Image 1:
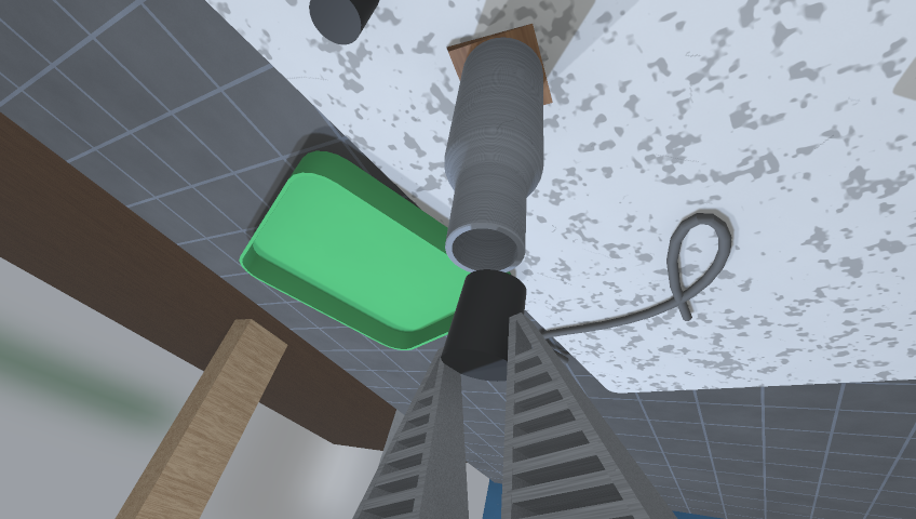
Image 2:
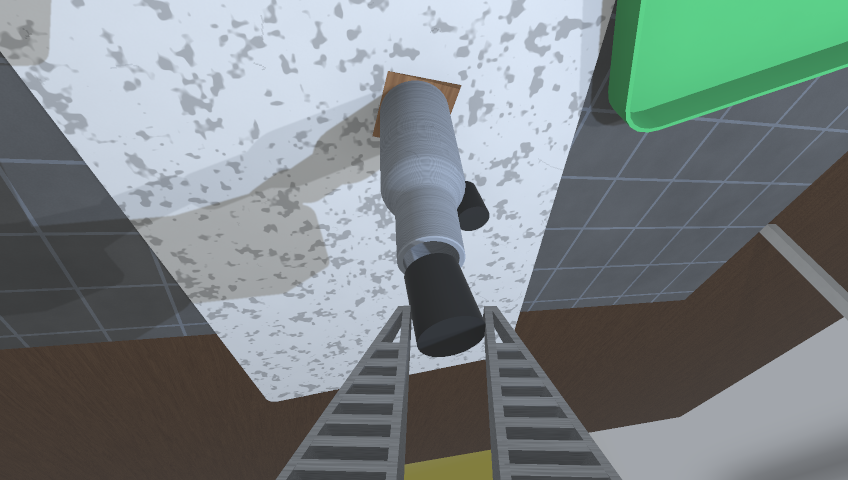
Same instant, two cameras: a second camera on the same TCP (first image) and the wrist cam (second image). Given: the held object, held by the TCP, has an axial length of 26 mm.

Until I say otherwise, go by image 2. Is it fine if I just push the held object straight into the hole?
Not yet. Tilt the held object's tail end 9° left, pivoting on its leading end. Move the held object 6.0 mm to the far side. Then guide it straight in.
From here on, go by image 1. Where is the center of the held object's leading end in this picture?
(495, 287)
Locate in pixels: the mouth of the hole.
(484, 251)
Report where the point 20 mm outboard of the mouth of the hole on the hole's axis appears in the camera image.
(479, 303)
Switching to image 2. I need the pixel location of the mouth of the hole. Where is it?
(431, 260)
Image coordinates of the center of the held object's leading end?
(431, 272)
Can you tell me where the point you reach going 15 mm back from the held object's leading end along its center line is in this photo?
(443, 308)
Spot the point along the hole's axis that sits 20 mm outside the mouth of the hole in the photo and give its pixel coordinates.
(436, 305)
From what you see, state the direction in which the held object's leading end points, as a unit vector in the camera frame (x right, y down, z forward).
[-0.22, -0.70, 0.68]
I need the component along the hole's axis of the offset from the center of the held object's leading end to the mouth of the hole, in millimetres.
10.4
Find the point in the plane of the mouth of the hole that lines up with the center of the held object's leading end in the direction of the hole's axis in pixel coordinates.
(429, 250)
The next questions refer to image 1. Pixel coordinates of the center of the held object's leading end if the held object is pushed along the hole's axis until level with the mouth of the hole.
(497, 260)
